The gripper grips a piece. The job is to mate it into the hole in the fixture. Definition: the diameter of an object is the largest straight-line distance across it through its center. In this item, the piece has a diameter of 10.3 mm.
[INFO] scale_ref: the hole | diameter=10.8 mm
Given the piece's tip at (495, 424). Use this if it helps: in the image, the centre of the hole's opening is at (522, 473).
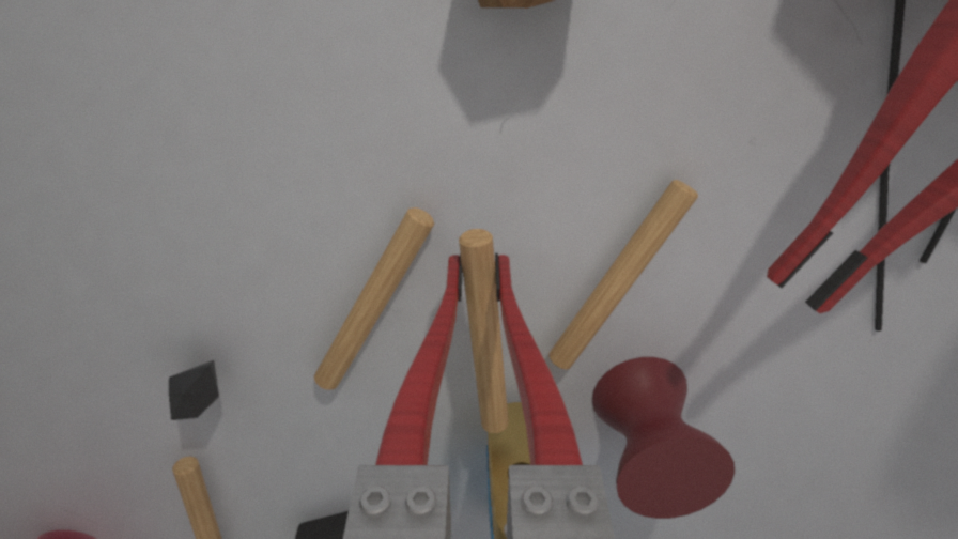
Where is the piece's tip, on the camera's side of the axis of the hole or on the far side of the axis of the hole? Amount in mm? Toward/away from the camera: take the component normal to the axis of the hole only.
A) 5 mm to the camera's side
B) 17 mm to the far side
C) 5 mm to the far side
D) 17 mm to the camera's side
B
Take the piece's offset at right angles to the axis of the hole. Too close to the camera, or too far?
Too far.
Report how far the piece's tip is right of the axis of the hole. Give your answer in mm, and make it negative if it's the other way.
-10
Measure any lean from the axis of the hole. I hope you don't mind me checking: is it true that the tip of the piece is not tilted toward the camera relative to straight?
Yes
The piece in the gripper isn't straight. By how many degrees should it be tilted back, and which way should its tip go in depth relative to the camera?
4°, tip toward the camera
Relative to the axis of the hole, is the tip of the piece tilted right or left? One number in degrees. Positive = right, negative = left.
3
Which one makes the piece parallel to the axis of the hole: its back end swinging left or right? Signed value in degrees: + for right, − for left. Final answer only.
3
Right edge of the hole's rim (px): (537, 474)
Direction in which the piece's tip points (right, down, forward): [0.09, 0.83, 0.55]
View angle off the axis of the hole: 40°
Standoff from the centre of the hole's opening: 8 mm
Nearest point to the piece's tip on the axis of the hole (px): (522, 458)
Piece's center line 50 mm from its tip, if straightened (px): (492, 315)
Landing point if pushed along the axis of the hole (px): (495, 439)
